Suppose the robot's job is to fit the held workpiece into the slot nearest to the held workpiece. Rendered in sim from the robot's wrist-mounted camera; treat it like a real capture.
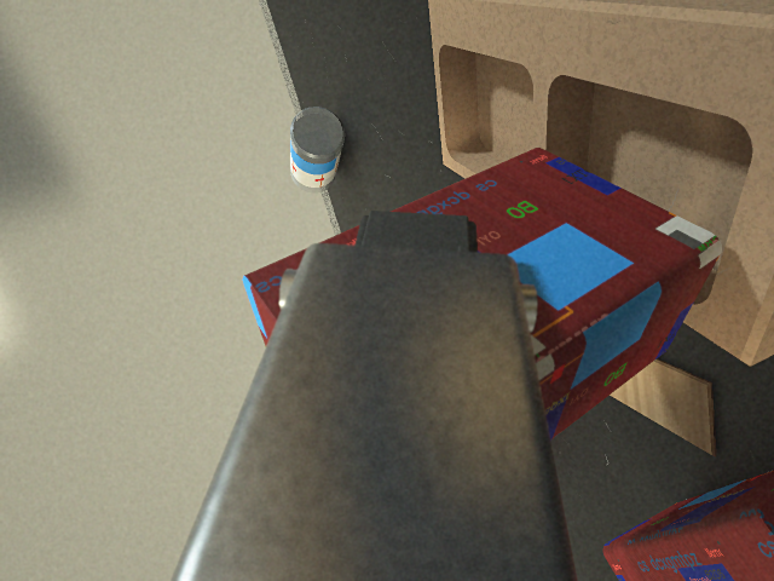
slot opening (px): (620, 183)
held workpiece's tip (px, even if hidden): (597, 247)
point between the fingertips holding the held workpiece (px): (413, 320)
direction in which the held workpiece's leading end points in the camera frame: [0.83, -0.42, 0.38]
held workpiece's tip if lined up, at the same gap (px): (593, 193)
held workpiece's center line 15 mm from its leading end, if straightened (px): (542, 269)
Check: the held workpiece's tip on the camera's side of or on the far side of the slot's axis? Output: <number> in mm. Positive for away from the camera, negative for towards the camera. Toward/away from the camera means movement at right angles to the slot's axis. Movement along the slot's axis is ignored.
+5.7
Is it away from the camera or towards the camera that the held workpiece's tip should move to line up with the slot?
towards
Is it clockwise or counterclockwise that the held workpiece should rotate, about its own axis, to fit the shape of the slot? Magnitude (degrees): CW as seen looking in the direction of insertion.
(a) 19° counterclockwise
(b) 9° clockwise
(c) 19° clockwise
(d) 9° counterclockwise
d
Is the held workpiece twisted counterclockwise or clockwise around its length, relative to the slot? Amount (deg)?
clockwise, 9°
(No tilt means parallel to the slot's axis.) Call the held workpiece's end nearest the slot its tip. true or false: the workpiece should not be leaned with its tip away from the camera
true
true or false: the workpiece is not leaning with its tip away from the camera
false
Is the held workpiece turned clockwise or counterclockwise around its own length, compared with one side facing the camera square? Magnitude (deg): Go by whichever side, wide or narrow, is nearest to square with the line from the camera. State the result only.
counterclockwise, 33°
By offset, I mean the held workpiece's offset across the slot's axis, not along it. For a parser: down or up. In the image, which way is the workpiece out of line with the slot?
down
